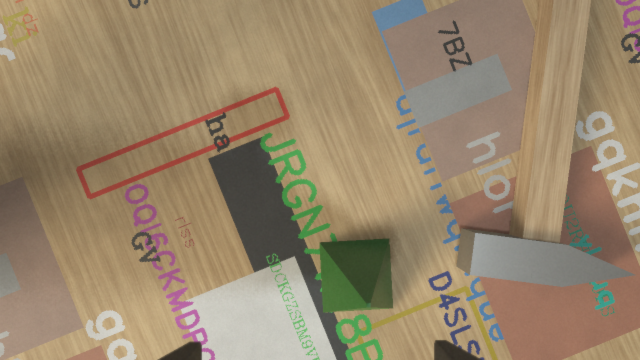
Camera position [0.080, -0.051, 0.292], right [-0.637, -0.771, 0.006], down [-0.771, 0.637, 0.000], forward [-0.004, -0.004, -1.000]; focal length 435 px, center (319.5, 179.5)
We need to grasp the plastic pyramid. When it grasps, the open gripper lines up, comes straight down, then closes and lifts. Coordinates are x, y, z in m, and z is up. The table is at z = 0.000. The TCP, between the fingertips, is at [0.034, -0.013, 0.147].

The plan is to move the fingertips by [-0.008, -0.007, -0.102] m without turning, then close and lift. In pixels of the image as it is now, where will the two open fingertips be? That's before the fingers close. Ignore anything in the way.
[268, 288] and [404, 288]

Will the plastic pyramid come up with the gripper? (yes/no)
yes
